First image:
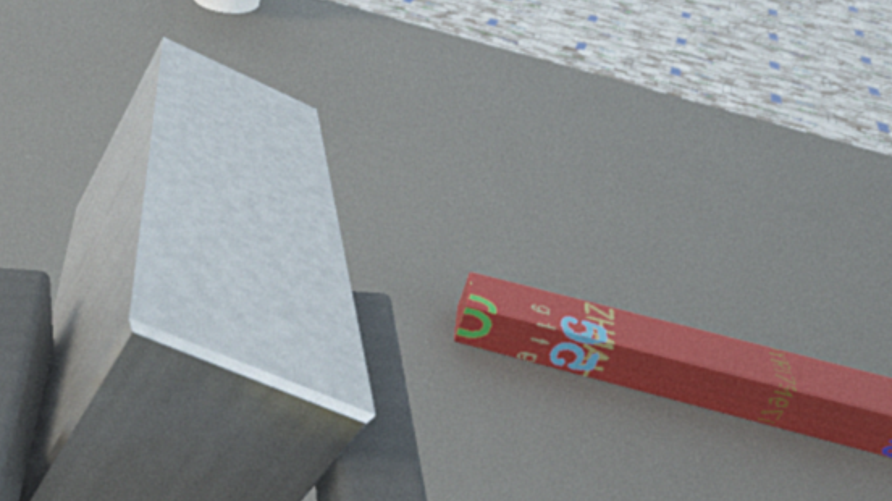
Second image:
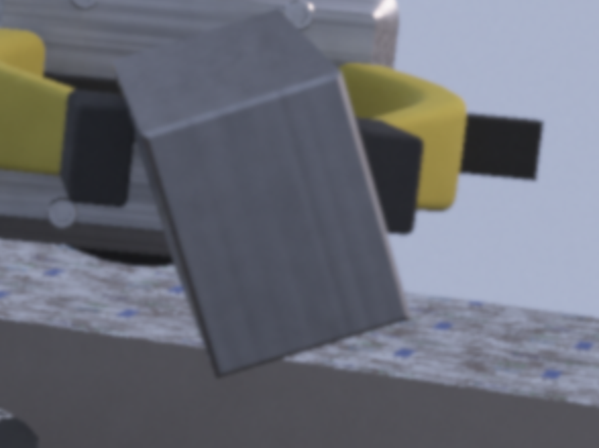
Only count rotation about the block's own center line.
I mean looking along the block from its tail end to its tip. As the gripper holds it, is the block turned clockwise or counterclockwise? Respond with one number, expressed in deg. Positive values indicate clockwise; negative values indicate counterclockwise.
23

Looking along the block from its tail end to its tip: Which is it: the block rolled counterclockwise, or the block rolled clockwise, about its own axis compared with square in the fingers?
Clockwise

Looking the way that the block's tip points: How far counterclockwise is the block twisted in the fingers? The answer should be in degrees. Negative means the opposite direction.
-23

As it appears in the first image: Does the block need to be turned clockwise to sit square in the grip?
No

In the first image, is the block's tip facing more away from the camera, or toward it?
Away
